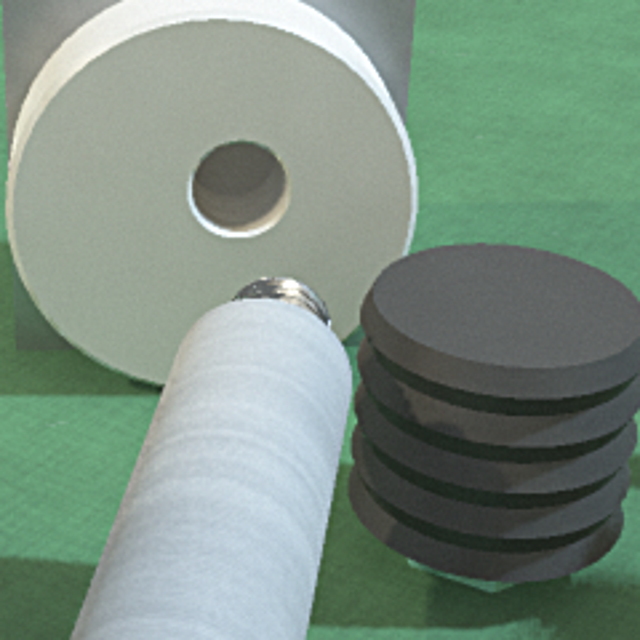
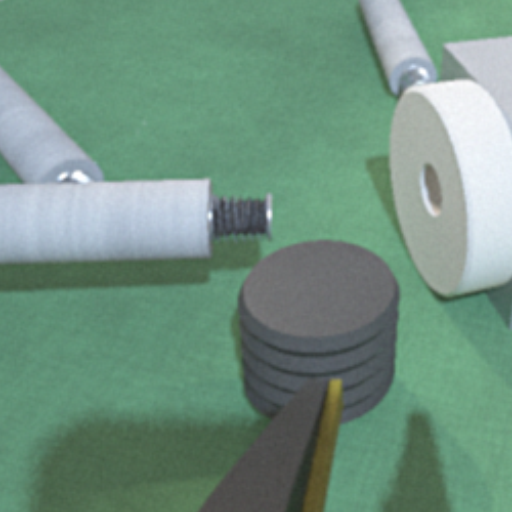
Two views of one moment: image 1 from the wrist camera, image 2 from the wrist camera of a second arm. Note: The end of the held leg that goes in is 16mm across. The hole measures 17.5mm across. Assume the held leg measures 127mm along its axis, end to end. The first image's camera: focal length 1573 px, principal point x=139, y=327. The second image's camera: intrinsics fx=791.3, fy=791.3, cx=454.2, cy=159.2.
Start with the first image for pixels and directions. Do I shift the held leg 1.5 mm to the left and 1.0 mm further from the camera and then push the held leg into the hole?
Not yet. Swing the held leg's tail end 12.0° to the right and 4.3° further from the camera, pivoting on its leading end. Then make that move, and push it straight in.
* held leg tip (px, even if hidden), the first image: x=278, y=322
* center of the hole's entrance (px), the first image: x=239, y=189
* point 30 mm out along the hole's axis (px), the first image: x=254, y=258
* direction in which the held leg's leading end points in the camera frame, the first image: [0.20, -0.42, 0.88]
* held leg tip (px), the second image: x=271, y=217
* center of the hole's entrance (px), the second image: x=431, y=189
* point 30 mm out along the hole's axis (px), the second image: x=347, y=204
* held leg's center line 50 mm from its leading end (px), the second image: x=102, y=221
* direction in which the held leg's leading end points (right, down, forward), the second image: [0.97, -0.01, 0.22]
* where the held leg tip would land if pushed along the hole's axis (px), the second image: x=432, y=188
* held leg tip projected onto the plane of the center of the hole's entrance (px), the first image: x=246, y=183

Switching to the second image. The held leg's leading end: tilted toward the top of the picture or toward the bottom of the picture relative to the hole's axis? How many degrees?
down, 8.8°

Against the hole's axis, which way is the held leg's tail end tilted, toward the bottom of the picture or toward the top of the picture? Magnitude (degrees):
up, 8.8°
